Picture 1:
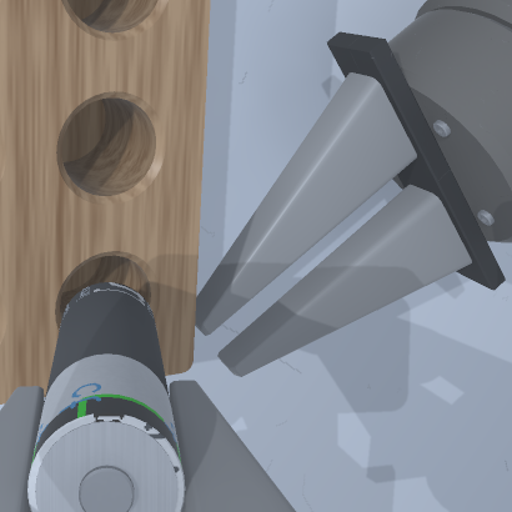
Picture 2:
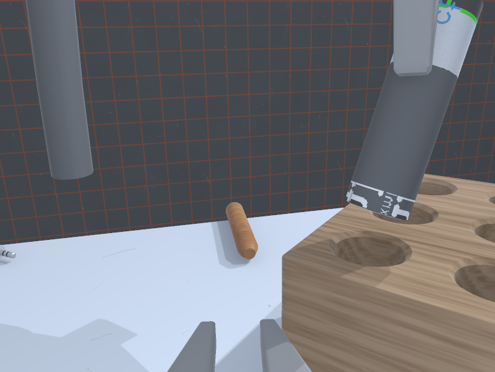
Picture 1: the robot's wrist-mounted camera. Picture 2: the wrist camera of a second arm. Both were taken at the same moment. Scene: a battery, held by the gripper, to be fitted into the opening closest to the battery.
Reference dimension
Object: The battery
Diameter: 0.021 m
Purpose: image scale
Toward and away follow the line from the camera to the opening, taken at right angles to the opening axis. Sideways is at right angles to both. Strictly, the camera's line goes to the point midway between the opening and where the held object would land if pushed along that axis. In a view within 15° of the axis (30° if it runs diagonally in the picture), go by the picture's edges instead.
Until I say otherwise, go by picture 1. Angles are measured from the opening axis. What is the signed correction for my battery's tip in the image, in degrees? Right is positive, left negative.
-11°

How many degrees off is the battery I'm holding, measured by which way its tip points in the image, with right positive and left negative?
11°

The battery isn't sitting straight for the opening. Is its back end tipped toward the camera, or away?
Toward

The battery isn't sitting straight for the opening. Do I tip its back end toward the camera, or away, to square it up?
Away

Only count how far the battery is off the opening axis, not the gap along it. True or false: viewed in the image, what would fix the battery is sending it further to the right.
True

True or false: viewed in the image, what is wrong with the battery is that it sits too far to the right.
False
